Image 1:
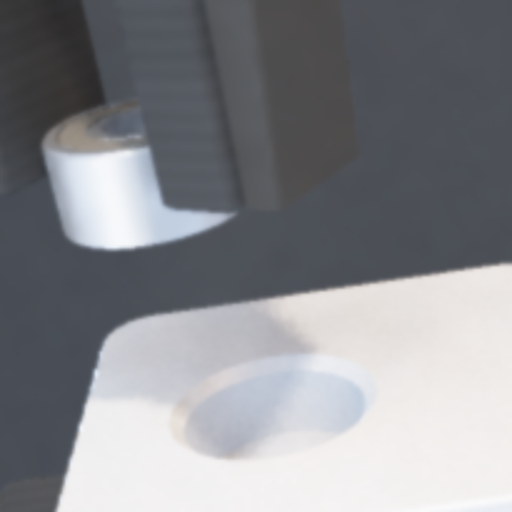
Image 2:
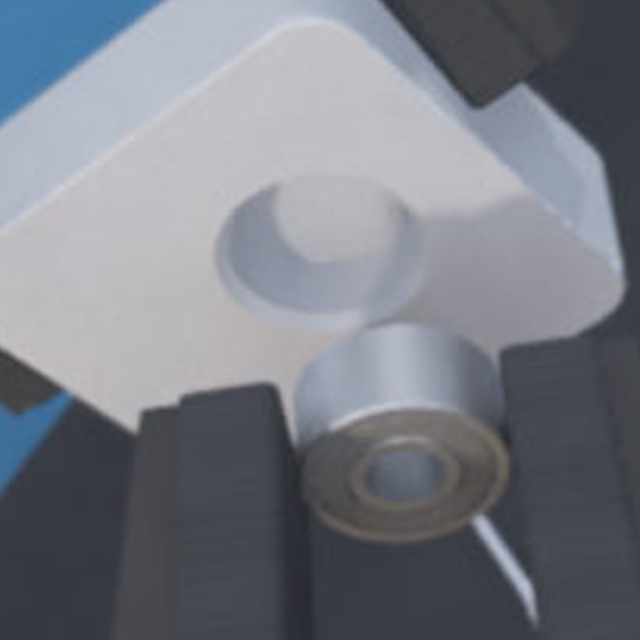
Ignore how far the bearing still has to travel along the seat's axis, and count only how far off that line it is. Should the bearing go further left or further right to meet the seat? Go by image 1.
right
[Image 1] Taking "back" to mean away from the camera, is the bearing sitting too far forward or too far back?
too far back
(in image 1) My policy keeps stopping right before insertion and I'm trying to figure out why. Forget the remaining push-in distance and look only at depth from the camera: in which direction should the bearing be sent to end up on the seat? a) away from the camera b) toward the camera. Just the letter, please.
b
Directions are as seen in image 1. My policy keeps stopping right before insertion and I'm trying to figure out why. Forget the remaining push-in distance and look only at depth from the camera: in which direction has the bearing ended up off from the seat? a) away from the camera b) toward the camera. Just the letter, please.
a
